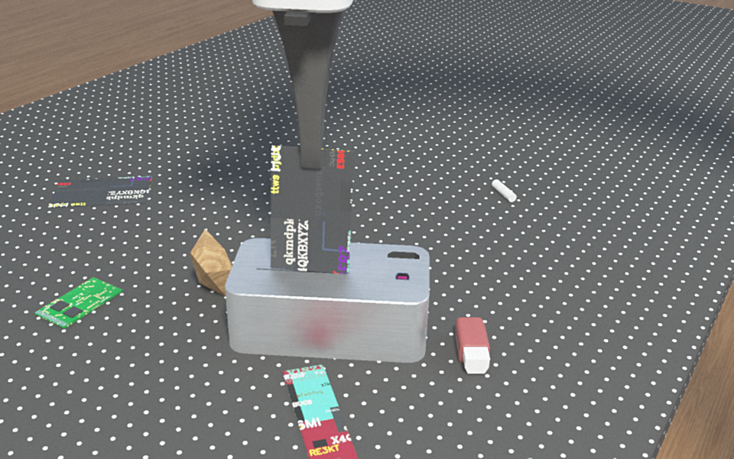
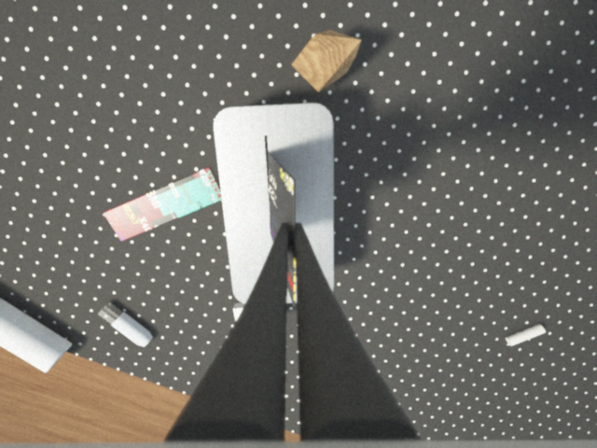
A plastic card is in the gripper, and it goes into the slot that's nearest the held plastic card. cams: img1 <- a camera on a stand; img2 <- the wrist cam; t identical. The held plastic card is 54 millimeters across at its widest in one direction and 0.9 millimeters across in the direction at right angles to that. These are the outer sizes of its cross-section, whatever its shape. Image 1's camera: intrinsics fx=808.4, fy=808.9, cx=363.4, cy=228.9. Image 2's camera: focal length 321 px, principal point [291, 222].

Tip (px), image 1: [309, 271]
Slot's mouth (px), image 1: [295, 270]
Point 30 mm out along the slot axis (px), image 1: [294, 232]
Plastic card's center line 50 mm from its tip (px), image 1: [311, 201]
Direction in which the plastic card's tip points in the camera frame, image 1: [-0.05, 0.94, 0.34]
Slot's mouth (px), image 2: [268, 179]
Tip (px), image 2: [269, 194]
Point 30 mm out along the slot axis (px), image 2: [265, 190]
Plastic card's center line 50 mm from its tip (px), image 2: [280, 219]
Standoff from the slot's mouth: 0 mm
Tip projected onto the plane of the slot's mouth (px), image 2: [269, 194]
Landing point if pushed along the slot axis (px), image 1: [309, 271]
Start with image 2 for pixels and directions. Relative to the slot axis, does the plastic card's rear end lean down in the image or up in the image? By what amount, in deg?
Down, 1°
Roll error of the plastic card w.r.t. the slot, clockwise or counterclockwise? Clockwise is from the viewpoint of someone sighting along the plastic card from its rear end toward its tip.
Clockwise
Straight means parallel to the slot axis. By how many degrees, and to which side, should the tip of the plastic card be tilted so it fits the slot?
10° to the right
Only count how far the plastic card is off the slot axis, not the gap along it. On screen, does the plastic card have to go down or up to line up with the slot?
Up
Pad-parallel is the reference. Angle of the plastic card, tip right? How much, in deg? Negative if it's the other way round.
-10
